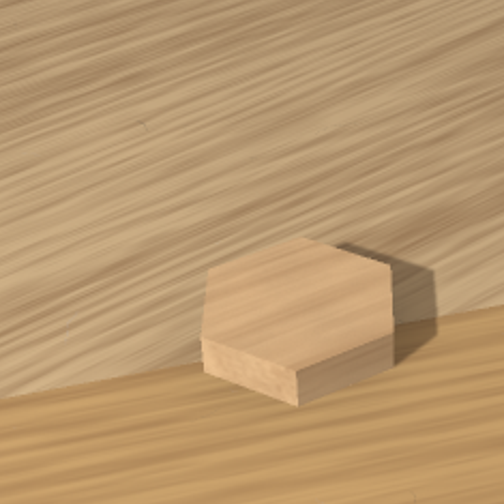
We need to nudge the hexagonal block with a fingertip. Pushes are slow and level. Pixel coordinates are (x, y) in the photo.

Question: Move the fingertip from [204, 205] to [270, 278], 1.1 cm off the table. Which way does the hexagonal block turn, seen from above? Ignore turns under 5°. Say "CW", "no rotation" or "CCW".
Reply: no rotation
